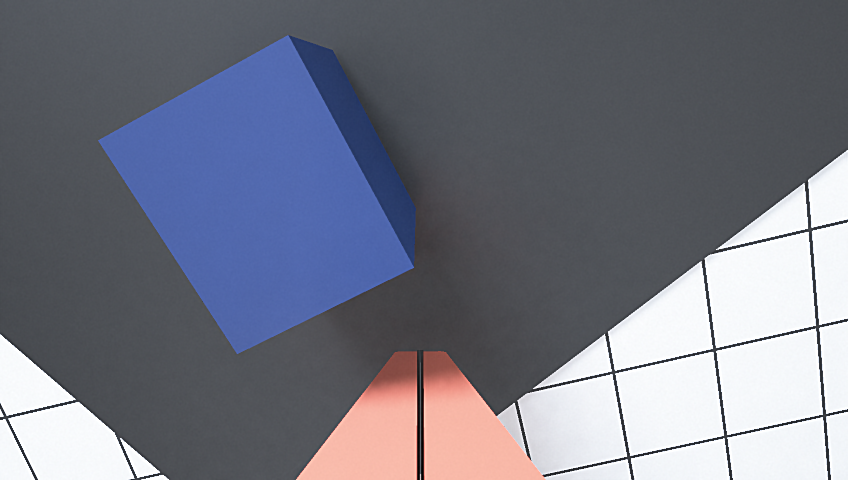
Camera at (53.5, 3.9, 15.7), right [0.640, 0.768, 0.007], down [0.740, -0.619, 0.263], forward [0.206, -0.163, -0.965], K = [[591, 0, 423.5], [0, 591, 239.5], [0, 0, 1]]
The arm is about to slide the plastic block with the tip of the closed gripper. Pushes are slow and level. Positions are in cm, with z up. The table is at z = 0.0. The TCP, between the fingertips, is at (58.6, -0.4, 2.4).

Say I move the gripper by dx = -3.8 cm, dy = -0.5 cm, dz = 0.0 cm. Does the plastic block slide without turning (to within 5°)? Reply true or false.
false
